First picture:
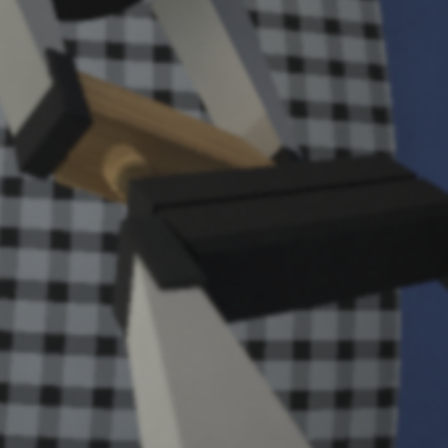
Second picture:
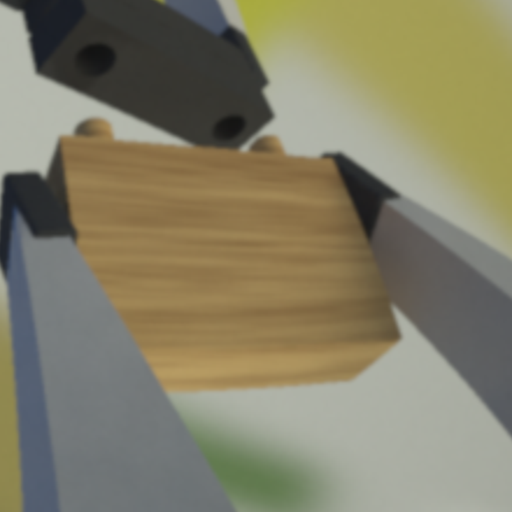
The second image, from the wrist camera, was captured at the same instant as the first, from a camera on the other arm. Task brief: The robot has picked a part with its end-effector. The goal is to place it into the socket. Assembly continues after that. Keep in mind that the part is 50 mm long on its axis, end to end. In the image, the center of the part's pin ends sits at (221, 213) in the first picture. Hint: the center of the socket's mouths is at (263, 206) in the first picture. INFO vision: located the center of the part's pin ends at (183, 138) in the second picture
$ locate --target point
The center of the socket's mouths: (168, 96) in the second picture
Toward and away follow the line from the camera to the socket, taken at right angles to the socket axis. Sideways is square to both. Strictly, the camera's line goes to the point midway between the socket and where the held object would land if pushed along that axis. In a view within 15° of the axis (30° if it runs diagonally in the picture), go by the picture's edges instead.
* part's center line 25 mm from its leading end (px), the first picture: (173, 164)
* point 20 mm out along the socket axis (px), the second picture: (196, 174)
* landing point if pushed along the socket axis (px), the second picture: (175, 116)
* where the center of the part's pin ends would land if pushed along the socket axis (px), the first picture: (235, 226)
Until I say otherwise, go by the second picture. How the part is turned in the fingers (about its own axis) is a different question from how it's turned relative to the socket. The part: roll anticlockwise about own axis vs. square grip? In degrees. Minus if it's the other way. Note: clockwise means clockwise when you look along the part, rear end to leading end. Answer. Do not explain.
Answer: -1.0
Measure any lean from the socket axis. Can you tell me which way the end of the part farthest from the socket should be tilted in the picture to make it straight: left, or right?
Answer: Right
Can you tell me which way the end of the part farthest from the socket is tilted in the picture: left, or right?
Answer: Left
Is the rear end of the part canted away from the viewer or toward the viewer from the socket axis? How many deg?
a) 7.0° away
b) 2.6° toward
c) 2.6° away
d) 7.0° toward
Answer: b
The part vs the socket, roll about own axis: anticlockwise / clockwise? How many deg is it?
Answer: 23.1° anticlockwise
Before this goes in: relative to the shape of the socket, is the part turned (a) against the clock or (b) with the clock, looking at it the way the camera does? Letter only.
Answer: a
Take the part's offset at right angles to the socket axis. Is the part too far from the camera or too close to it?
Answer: Too far from the camera, by 6.5 mm.
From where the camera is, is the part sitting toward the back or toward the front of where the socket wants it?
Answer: back
